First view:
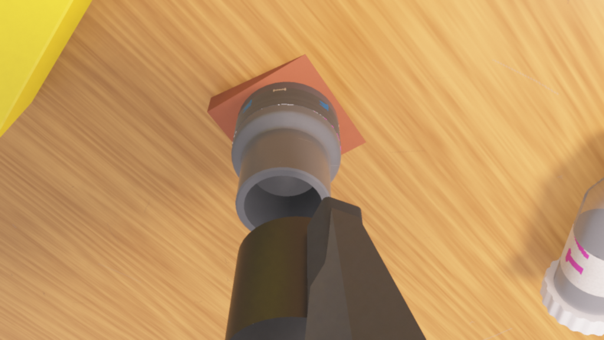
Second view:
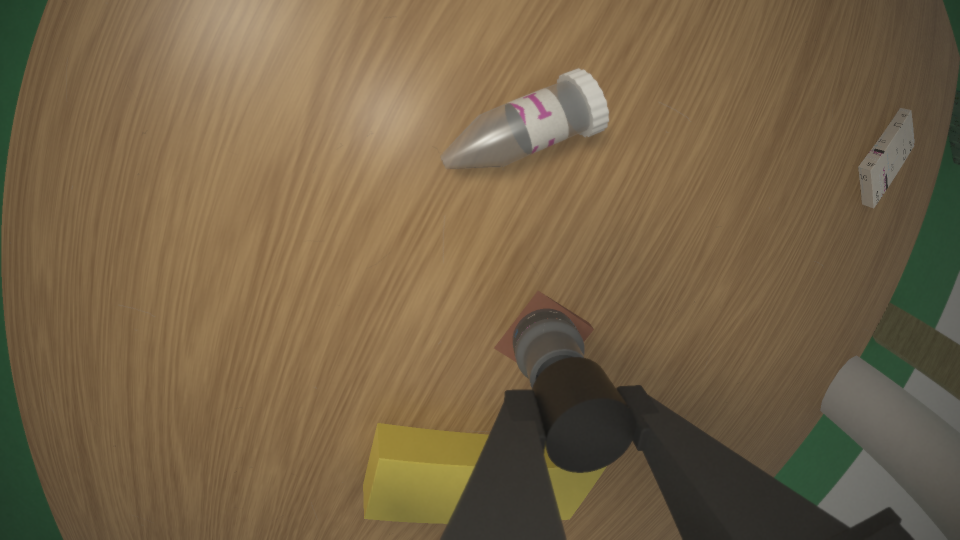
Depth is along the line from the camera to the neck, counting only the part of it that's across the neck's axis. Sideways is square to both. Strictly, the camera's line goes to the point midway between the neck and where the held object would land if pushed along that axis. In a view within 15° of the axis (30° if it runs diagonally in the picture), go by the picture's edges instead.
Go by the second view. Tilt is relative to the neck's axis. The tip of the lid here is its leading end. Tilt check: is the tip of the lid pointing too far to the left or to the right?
left
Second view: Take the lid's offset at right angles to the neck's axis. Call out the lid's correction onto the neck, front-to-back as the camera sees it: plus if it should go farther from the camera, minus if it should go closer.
+3.9 mm
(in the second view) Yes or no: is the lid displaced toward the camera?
Yes
